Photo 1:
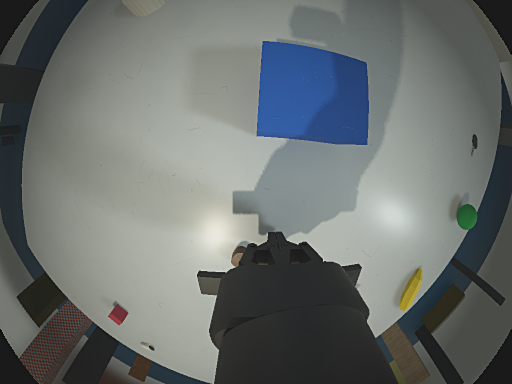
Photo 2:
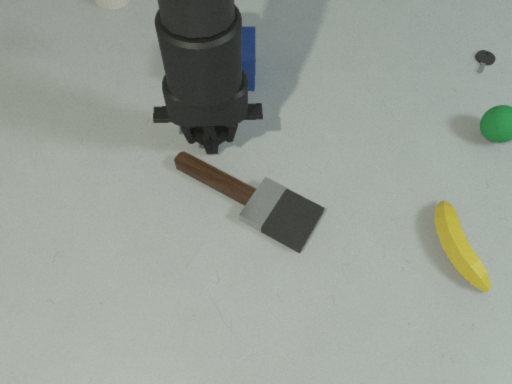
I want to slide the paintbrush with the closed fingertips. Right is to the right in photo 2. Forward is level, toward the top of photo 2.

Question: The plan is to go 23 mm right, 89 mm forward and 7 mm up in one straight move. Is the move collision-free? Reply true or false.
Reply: false
